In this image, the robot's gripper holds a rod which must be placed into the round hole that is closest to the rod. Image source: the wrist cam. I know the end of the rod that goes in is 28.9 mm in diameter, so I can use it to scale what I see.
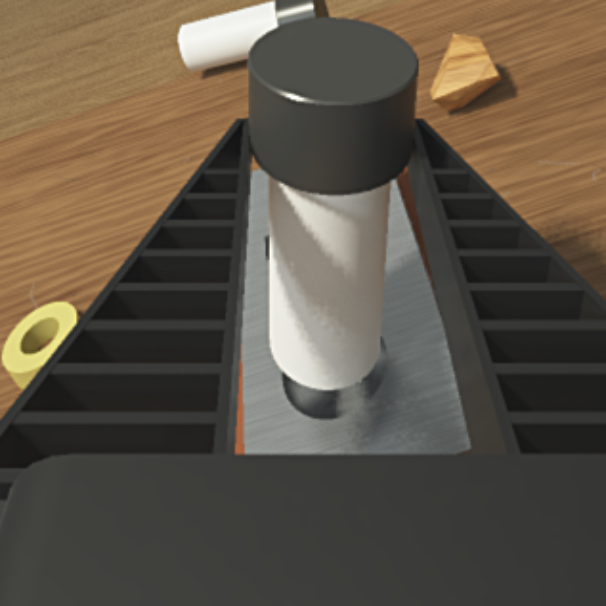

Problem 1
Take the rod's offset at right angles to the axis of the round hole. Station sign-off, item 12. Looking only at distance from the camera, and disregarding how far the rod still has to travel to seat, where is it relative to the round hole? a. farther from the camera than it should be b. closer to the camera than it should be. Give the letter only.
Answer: b

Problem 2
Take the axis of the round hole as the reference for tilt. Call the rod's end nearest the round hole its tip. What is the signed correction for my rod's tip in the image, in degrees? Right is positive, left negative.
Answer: 19°

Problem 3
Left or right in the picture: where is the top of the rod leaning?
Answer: Right
